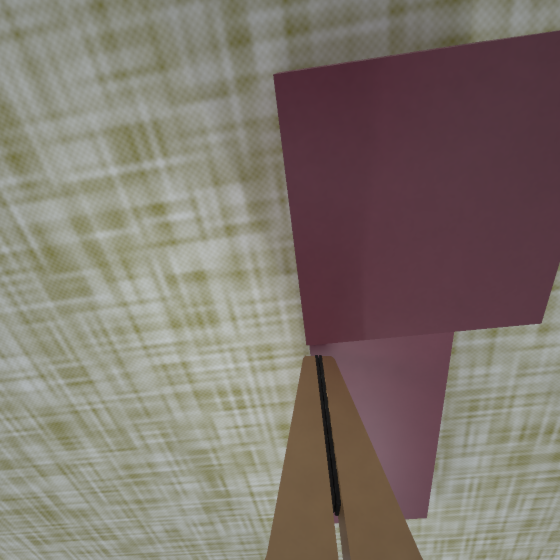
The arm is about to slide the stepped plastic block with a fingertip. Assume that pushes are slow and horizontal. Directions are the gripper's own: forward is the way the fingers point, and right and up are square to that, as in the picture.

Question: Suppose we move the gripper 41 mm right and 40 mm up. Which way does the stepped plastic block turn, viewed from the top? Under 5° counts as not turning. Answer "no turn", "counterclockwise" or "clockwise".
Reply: no turn

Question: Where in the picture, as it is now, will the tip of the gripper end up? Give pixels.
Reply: (535, 216)

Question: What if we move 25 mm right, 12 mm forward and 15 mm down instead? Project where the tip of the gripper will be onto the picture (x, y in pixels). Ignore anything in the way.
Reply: (390, 369)

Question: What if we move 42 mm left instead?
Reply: (155, 357)
